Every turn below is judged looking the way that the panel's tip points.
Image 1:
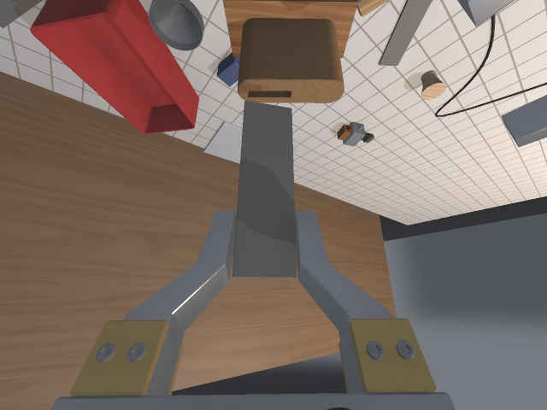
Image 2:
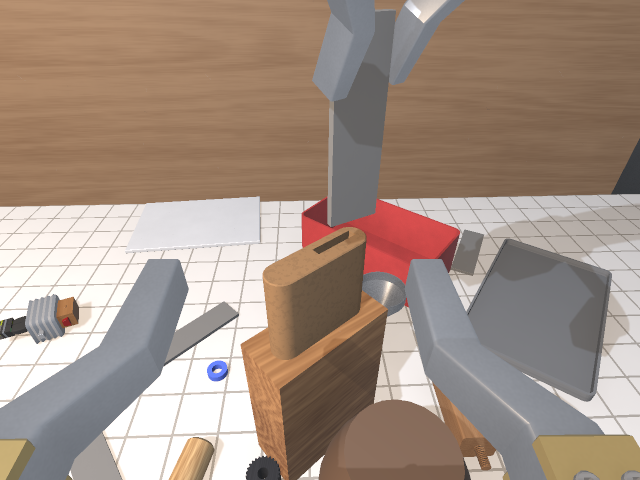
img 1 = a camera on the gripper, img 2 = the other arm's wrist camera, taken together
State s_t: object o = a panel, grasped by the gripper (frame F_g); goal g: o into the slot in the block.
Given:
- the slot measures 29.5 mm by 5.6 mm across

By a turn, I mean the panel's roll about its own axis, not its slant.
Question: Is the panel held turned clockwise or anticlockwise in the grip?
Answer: Clockwise
